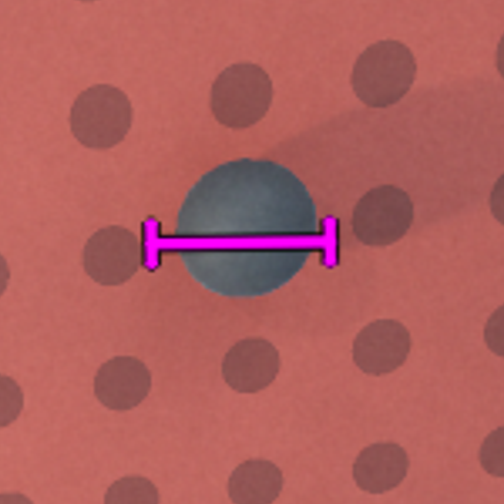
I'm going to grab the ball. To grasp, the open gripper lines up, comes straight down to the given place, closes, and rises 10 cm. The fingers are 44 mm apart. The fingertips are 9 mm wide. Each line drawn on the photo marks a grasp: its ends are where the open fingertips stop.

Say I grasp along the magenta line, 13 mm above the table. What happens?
It's held firmly, and lifts cleanly.
